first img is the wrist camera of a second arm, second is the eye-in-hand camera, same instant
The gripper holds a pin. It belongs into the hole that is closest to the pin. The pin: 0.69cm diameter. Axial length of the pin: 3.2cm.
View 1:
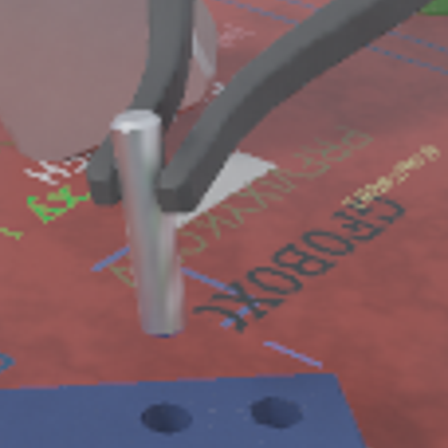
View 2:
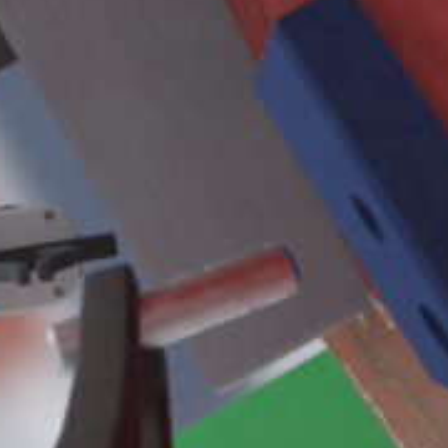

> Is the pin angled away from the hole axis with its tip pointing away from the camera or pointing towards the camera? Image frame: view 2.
Away

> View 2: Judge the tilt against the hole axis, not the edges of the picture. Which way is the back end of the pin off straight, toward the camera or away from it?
Toward the camera, by 10.9°.

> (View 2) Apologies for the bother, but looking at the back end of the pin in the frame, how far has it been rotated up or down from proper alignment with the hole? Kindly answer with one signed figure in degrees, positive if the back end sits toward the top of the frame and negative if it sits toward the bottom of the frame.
+8.0°

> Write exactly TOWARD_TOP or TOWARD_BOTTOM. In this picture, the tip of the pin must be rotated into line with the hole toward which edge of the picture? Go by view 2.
TOWARD_TOP

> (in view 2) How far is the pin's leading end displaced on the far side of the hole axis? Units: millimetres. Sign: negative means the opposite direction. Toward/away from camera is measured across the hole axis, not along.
-4.1

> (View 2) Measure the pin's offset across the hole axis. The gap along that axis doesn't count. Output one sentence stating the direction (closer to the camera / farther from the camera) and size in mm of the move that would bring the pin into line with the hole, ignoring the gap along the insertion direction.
Move it 4.1 mm farther from the camera.
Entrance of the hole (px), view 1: (166, 418)
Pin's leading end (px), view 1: (165, 330)
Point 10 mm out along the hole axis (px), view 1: (169, 360)
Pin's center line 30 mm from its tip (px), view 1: (136, 127)
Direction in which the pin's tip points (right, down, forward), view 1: [0.13, 0.88, 0.45]
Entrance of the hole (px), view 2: (367, 219)
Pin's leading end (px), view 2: (290, 265)
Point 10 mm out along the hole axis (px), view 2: (302, 256)
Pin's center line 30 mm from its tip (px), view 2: (66, 350)
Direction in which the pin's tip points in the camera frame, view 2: [0.94, -0.31, 0.16]
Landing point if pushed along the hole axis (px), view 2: (375, 217)
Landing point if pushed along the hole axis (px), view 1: (161, 402)

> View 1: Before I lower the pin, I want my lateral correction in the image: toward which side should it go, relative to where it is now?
The right.

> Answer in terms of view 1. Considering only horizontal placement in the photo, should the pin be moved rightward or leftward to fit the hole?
It should be moved rightward.
